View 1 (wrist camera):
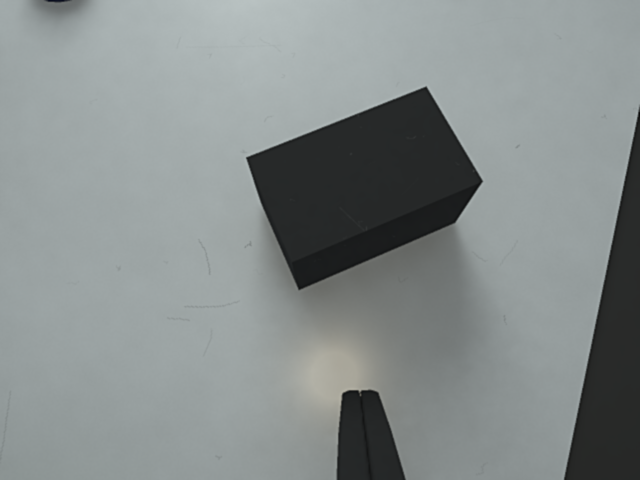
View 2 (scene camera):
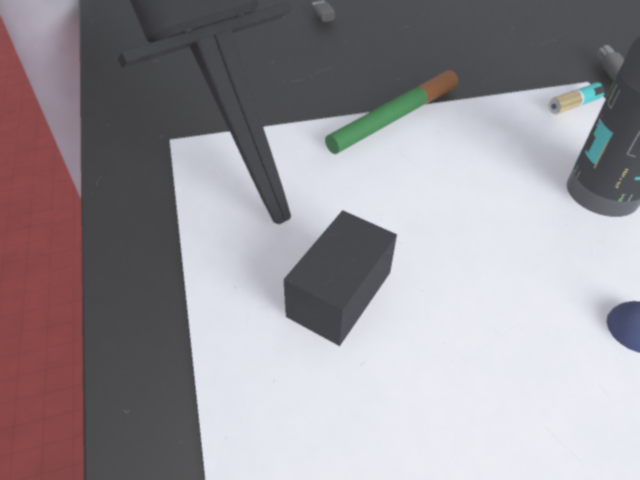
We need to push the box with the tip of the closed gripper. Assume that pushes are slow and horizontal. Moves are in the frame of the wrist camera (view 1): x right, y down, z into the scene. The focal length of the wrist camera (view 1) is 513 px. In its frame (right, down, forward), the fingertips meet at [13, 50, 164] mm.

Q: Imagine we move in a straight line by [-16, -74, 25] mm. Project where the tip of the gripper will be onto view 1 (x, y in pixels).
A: [311, 176]

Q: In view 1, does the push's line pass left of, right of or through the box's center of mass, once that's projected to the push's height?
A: Left of it

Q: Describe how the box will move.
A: It slides, and turns clockwise by about 50° (seen from above).
